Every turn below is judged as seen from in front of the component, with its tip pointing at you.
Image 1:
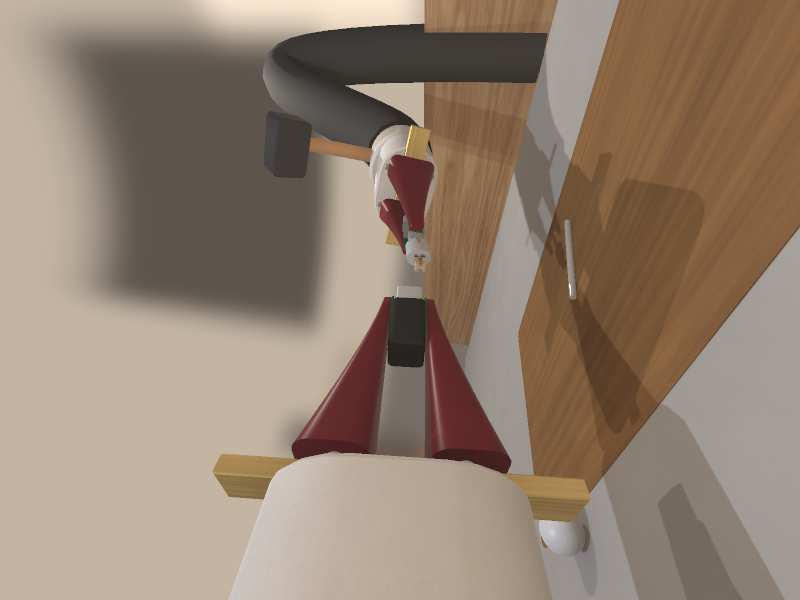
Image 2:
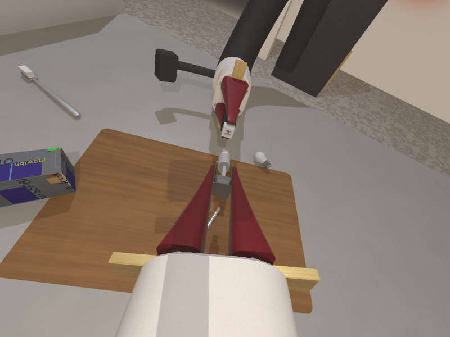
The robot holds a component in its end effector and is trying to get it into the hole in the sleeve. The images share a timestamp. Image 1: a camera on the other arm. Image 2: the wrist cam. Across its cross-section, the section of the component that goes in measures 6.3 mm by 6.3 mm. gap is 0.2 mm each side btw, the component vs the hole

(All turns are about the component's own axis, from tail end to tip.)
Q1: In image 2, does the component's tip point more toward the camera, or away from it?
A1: Away
